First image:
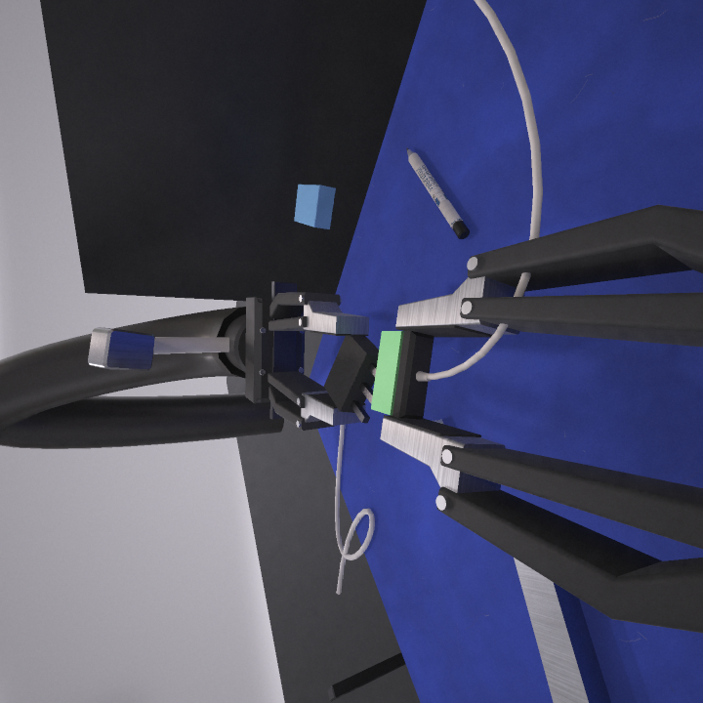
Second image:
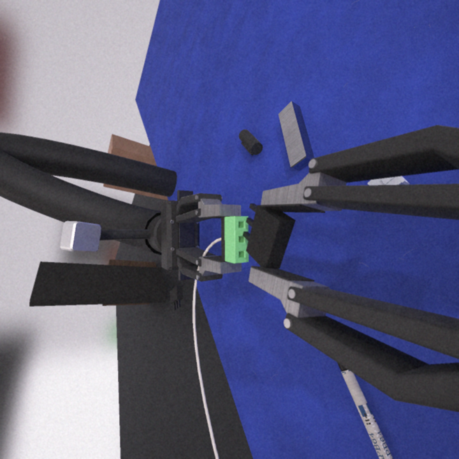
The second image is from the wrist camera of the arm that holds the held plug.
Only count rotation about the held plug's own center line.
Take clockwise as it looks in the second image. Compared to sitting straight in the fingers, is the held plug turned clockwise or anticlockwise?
Anticlockwise
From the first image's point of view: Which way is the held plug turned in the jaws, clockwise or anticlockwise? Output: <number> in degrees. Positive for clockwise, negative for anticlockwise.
12
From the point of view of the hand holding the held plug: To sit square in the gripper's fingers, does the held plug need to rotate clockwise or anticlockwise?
Clockwise
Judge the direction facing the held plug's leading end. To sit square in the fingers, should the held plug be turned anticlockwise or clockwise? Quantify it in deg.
12° anticlockwise
